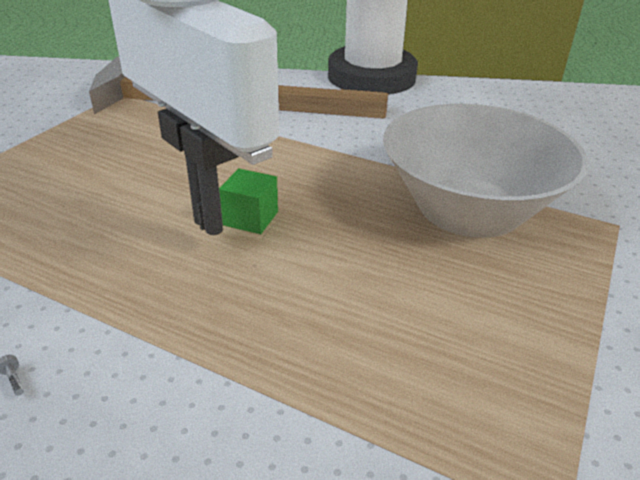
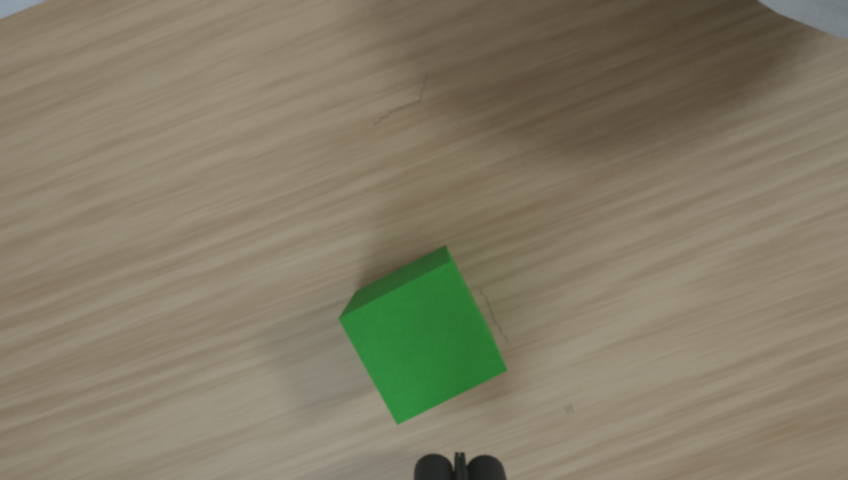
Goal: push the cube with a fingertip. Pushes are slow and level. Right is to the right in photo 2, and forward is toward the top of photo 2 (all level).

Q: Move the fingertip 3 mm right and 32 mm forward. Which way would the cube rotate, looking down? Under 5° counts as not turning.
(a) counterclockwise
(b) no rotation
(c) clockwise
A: a

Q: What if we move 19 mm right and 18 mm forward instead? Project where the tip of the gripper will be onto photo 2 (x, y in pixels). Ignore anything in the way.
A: (533, 405)

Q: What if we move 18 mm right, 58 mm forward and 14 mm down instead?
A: (525, 240)

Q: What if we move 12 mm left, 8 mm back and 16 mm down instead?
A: (412, 466)
